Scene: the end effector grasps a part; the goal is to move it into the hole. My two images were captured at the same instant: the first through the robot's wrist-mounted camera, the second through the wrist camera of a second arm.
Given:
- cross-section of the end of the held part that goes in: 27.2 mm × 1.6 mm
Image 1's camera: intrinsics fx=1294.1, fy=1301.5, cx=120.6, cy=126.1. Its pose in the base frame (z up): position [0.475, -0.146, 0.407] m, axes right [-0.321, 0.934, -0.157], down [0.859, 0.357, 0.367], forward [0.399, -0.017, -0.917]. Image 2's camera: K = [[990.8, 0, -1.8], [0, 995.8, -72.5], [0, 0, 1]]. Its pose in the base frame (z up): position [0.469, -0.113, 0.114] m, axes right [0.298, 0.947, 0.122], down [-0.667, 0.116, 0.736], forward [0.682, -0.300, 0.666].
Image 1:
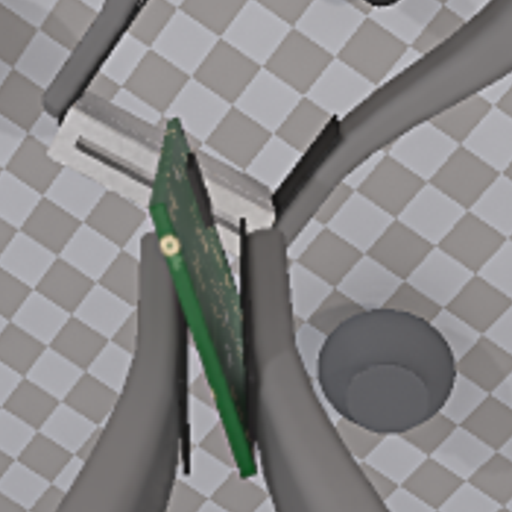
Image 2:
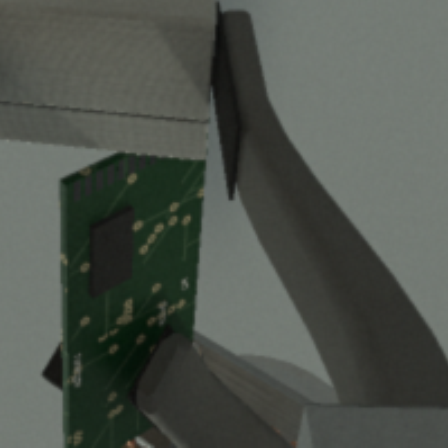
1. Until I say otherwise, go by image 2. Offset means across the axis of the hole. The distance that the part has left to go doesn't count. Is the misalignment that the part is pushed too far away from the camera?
No
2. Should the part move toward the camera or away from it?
away
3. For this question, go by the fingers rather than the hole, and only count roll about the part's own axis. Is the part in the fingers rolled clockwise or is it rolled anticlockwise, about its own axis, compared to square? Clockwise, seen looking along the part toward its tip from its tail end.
Anticlockwise
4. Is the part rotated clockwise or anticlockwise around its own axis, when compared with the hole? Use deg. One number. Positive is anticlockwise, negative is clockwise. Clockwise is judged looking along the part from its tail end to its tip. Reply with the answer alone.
-43.3
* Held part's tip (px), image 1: (203, 207)
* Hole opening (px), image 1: (160, 186)
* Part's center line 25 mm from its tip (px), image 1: (203, 245)
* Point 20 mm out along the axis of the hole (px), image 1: (154, 214)
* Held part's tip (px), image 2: (137, 146)
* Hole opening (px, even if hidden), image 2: (92, 132)
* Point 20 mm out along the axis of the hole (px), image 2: (91, 231)
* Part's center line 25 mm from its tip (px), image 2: (133, 268)
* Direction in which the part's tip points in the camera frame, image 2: [-0.04, -0.89, -0.46]
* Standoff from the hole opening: 1.3 mm
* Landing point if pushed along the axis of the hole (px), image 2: (137, 139)
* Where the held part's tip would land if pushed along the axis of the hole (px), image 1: (204, 205)
